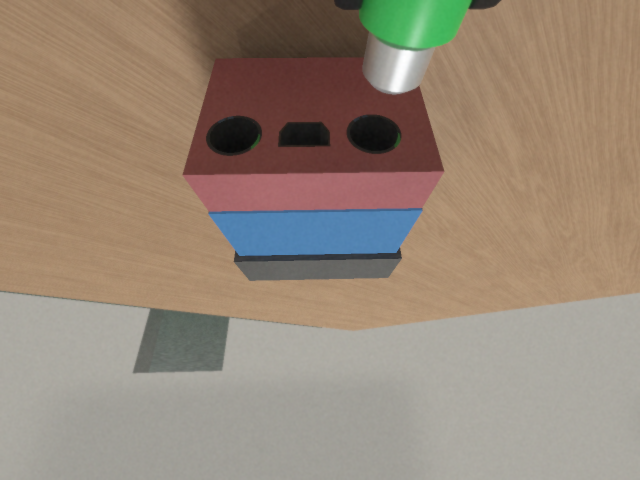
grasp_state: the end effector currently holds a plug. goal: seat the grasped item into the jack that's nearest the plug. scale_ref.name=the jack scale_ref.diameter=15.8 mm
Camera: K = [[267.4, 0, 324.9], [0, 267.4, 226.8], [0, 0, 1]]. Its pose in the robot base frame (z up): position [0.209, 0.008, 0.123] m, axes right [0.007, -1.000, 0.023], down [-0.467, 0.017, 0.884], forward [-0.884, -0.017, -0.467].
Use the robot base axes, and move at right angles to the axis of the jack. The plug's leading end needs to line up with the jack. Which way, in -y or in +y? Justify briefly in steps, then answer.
Move right ≈ -1.2 mm, along [0.00, -0.96, 0.26]
Move away from the camera ≈ 1.6 mm, along [0.00, -0.26, -0.96]
y: -1.2 × -0.96 + 1.6 × -0.26 = 0.7 mm
Answer: +y

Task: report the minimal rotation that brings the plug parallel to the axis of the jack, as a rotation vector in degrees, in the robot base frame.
[0, 0, 4]

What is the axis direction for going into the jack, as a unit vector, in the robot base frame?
[-1.00, 0.00, 0.00]

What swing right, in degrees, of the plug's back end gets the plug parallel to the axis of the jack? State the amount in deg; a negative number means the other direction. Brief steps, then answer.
Leading end at (389, 80)
10 mm back along its center line: (402, 39)
If it were straight, that would be at (399, 39)
The difference has a component of 2.6 px right
At about 4.41 px/mm, that's 2.6 / 4.41 = 0.6 mm
Its back end leans asin(0.6 / 10) = 3° that way, so its leading end points left
Answer: -3

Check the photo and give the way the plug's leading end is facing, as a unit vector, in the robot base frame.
[-1.00, 0.06, 0.00]

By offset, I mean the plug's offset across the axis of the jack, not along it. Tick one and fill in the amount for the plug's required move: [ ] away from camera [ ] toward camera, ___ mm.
Away from camera, 1.6 mm

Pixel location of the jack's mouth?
(373, 133)

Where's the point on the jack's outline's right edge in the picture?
(397, 137)

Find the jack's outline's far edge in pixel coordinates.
(377, 117)

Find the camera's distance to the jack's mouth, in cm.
9.5 cm

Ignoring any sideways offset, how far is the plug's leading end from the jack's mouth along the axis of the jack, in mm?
19.4 mm

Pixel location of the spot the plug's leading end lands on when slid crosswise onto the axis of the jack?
(386, 76)

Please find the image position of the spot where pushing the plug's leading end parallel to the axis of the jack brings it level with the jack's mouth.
(376, 137)

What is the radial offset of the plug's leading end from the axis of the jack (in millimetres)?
2.0 mm
